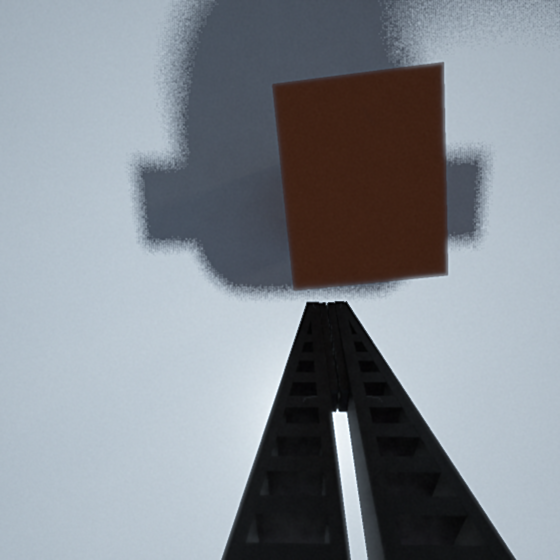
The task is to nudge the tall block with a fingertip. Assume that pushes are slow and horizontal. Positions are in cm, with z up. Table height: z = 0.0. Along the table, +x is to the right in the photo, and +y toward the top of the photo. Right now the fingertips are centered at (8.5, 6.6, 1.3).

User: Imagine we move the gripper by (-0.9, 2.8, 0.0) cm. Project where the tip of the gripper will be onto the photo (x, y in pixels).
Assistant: (297, 217)

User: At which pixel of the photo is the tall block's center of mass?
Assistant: (332, 194)

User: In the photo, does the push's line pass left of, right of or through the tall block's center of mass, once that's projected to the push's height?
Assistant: Left of it

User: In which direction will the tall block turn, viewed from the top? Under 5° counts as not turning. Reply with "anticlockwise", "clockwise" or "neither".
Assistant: clockwise

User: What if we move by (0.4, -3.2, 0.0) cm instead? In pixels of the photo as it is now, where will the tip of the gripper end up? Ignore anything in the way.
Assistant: (335, 406)

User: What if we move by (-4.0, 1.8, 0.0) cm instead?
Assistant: (191, 251)

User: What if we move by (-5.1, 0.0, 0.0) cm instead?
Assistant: (161, 309)
